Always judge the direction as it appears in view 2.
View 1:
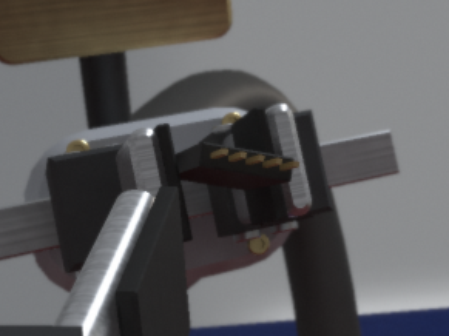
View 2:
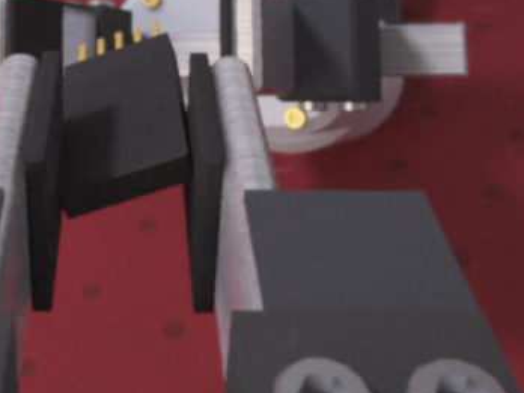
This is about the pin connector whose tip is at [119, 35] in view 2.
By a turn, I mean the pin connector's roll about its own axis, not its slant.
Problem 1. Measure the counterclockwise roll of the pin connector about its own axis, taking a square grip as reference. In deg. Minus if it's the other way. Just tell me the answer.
20
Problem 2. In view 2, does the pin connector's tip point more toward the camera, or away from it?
Away
